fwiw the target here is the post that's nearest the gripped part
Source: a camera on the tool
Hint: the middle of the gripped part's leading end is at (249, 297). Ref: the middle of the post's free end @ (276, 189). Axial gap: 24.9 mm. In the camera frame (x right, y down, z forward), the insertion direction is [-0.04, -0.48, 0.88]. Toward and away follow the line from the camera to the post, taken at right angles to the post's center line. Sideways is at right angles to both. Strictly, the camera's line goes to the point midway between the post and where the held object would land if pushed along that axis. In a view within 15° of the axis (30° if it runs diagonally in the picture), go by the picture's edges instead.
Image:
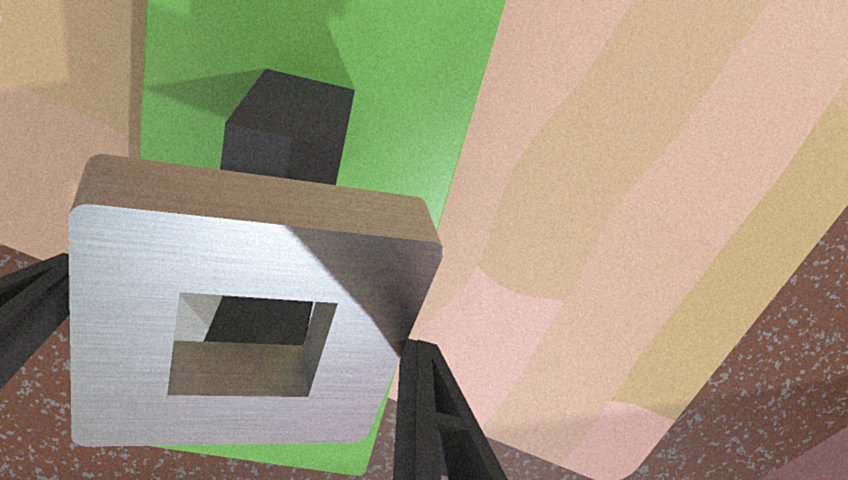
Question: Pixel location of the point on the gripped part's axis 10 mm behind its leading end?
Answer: (250, 334)
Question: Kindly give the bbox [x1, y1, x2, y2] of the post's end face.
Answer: [213, 122, 343, 248]
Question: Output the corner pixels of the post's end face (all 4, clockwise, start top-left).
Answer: (225, 122), (343, 149), (322, 248), (213, 226)
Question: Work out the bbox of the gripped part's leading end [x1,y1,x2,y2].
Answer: [84, 150, 430, 393]
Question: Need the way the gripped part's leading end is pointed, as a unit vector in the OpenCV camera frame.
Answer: [-0.22, -0.63, 0.75]
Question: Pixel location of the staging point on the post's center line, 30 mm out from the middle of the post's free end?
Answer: (249, 256)
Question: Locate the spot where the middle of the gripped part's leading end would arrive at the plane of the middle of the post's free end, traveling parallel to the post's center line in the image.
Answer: (270, 238)
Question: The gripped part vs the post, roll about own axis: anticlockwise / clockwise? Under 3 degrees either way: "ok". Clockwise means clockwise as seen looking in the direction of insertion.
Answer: ok
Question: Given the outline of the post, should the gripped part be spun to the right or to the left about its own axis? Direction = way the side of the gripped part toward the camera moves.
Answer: Left
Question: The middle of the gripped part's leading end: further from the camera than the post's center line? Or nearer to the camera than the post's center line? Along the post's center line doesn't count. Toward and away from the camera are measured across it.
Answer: Further
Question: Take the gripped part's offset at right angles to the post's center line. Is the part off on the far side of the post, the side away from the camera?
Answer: Yes
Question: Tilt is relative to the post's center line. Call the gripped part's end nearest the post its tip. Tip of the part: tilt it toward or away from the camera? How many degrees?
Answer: Away, 6°
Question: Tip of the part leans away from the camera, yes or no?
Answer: No
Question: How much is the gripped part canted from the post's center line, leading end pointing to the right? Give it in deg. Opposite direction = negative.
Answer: -14
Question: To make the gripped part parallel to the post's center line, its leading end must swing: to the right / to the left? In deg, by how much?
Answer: 14 degrees right
